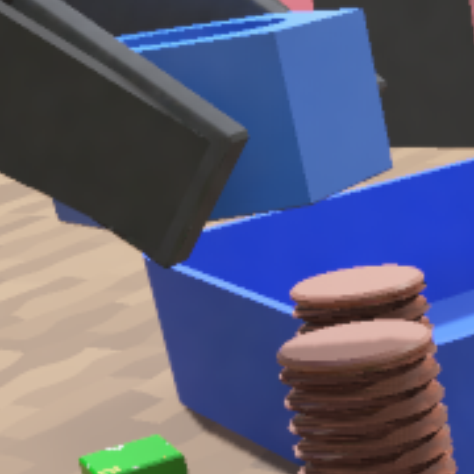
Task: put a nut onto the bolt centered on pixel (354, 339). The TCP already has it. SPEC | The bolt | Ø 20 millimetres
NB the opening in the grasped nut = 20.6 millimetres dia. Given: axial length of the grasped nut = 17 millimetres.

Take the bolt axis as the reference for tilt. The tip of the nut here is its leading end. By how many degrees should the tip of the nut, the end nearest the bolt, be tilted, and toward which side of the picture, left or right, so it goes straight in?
2° to the left
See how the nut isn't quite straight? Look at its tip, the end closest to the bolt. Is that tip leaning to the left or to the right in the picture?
Right
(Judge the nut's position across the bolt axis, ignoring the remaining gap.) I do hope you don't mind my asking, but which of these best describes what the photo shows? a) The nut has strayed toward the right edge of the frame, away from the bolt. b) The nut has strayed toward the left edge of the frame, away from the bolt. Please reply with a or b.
b
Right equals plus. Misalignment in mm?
-11.0 mm
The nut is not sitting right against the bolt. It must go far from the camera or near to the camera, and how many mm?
Far from the camera, by 9.3 mm.
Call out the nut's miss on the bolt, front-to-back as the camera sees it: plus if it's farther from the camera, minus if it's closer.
-9.3 mm
